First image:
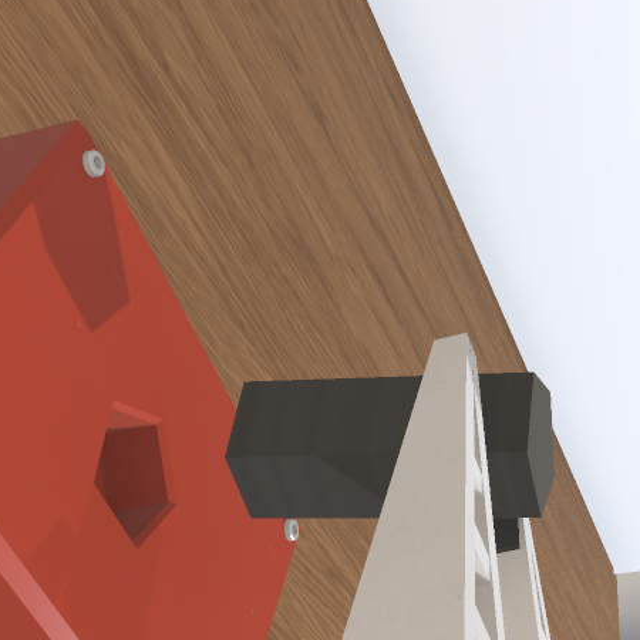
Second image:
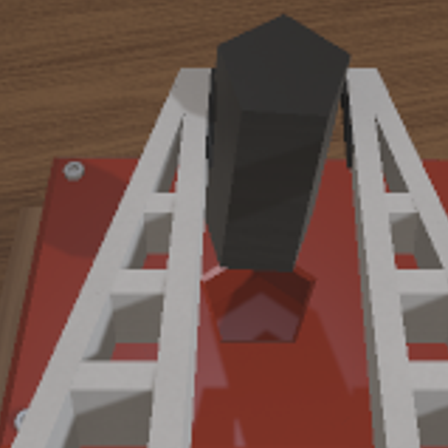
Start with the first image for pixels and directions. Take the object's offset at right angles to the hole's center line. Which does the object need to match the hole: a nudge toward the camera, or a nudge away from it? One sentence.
It needs a nudge toward the camera.
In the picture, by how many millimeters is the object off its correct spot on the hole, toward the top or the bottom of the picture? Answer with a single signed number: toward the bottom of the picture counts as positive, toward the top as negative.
-0.8 mm
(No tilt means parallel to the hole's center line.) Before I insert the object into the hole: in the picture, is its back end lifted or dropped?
Dropped
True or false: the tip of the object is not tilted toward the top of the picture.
False
